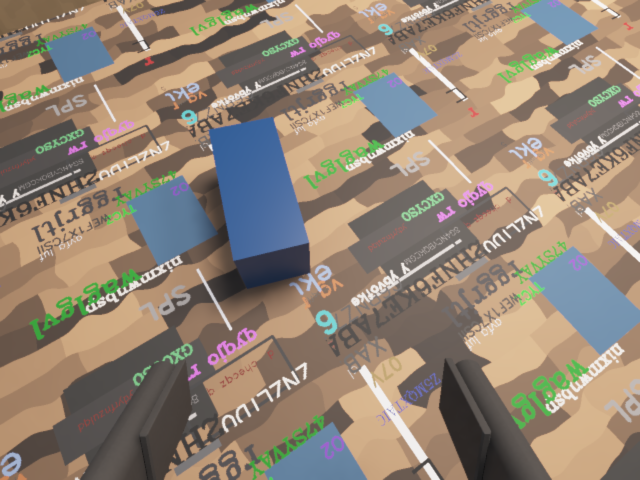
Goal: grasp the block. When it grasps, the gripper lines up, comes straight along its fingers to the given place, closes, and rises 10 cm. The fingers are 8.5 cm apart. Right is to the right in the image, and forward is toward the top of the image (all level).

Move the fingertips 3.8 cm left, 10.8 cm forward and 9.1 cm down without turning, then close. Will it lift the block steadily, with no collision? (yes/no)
yes

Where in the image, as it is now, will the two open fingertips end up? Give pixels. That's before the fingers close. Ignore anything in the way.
(196, 227) and (323, 226)

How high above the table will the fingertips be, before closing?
2.6 cm

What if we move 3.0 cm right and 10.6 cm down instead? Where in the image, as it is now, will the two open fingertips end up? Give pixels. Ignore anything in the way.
(294, 403) and (439, 402)

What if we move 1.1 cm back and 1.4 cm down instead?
(196, 420) and (434, 418)

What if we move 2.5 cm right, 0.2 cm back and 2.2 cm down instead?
(271, 395) and (490, 394)

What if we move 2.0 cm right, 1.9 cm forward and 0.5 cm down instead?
(254, 332) and (482, 331)
